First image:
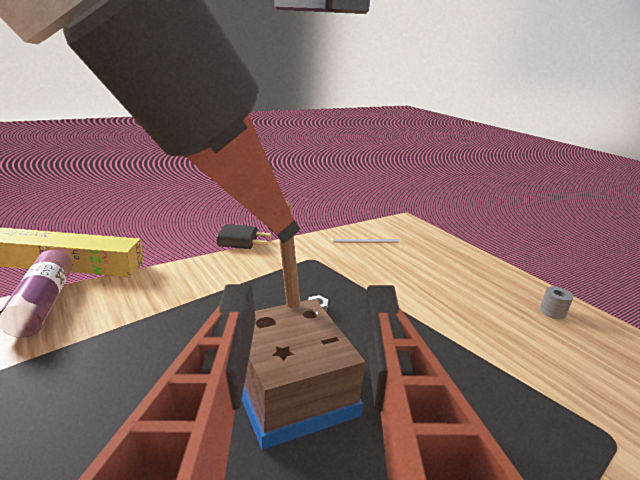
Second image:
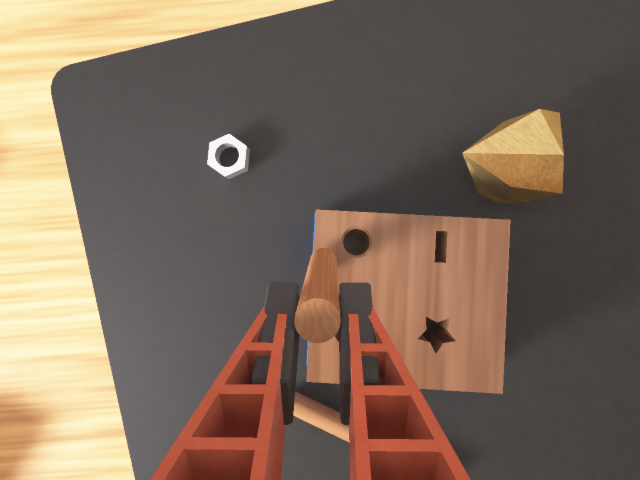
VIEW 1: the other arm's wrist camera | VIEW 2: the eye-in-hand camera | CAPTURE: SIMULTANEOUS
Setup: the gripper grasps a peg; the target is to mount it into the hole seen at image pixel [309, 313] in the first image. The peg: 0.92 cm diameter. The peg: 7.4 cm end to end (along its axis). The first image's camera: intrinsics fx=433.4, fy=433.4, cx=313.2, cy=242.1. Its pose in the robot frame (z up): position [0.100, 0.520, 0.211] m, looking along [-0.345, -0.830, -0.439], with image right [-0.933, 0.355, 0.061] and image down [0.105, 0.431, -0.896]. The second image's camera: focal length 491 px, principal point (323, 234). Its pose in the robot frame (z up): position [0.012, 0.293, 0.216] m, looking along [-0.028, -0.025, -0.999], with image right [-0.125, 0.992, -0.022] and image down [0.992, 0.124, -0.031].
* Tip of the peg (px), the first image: (293, 303)
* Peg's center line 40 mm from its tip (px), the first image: (288, 253)
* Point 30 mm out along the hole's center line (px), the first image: (312, 274)
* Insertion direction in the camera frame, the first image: [-0.06, 0.90, 0.44]
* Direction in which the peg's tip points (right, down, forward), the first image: [0.06, 0.86, 0.50]
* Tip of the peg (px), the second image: (323, 260)
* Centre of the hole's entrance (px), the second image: (356, 242)
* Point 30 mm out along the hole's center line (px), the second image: (361, 240)
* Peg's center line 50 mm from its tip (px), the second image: (320, 293)
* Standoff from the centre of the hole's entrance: 2.2 mm
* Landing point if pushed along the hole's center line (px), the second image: (323, 260)
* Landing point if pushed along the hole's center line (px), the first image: (293, 306)
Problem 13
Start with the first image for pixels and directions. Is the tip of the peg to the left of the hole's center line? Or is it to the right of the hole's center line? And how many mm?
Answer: Left, 11.3 mm
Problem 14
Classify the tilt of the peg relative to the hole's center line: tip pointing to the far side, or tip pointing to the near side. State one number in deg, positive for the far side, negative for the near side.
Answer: 4
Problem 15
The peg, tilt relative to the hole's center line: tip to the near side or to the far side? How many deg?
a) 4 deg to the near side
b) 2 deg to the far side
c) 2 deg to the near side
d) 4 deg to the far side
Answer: d
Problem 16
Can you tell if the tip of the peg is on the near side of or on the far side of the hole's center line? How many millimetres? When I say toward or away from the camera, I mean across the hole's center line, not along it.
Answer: Far side, 7.1 mm
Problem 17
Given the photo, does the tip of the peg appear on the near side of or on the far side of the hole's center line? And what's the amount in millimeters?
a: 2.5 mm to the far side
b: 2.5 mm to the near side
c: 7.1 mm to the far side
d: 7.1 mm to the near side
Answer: c
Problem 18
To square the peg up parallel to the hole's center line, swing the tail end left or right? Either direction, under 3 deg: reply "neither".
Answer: Right
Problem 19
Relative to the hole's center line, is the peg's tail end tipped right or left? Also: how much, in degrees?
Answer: Left, 7 deg
